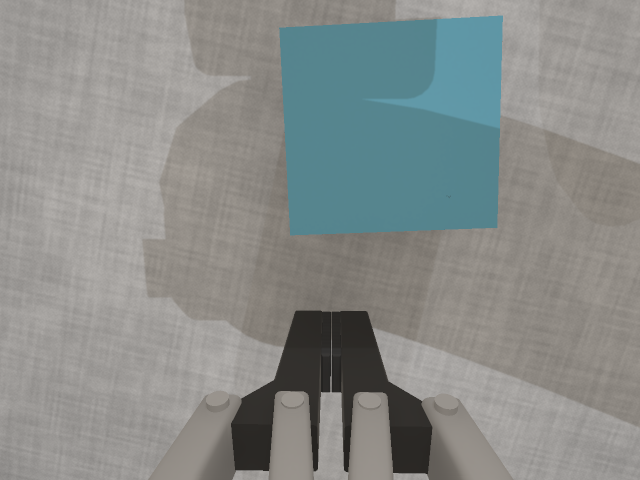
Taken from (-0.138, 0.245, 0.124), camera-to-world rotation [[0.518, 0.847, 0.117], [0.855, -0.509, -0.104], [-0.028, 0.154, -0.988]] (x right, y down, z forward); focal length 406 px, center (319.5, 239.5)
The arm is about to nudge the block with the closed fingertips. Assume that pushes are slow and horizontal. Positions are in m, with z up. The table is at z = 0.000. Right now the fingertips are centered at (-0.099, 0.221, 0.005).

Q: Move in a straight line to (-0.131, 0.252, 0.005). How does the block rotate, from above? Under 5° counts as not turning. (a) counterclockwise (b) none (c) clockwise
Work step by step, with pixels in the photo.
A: The push goes from (331, 327) to (365, 187).
In the photo, it goes mostly up.
The center of mass is at (380, 139). Projected to the push's height, it's at (374, 143).
The push's line passes through the center of mass.
Pushing up, through the center of mass, slides it with almost no turn.
Answer: b
